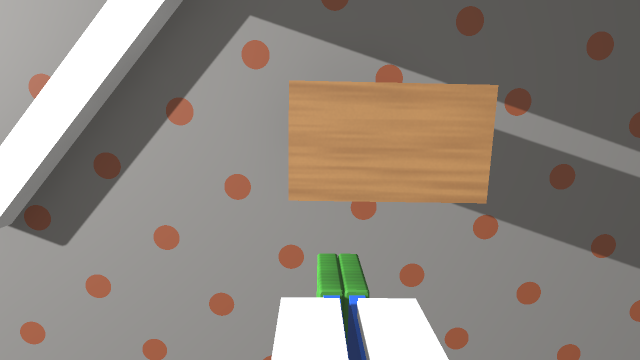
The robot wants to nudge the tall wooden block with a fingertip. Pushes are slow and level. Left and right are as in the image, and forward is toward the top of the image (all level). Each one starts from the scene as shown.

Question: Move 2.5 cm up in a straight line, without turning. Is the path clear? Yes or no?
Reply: Yes

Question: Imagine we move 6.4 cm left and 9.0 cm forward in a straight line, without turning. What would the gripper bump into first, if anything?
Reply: The tall wooden block
